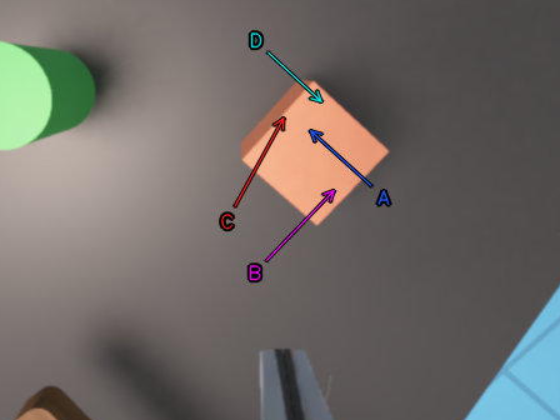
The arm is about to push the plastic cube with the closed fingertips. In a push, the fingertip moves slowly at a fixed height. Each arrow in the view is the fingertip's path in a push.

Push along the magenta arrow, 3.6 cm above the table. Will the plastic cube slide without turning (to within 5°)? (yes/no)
no
